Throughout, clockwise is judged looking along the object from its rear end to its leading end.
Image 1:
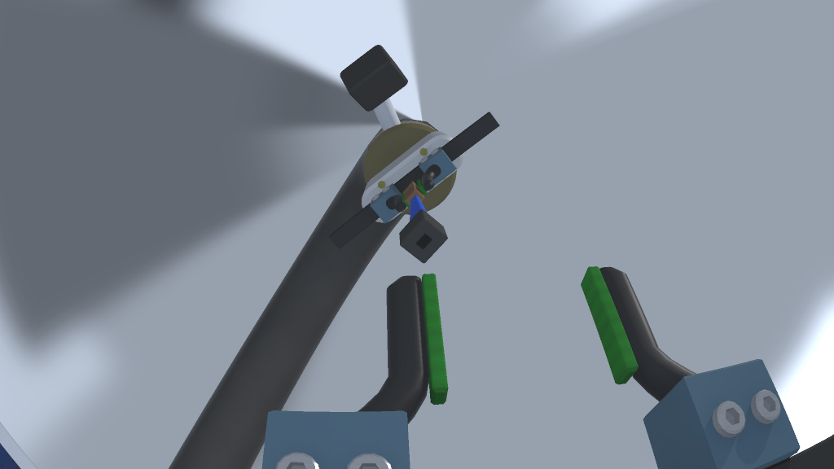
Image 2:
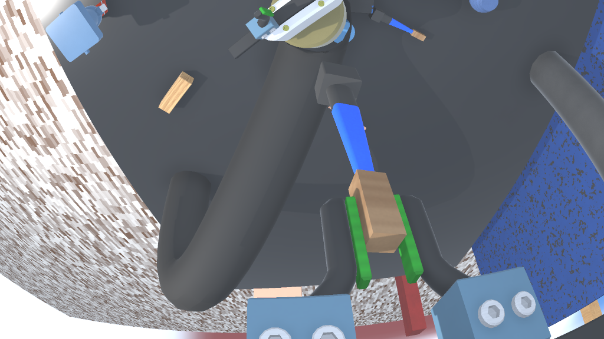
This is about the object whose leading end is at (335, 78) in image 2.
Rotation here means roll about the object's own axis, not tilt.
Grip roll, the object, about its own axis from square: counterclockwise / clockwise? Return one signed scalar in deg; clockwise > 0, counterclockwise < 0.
11
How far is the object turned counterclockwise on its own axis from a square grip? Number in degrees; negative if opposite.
-11
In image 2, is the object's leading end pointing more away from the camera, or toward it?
away
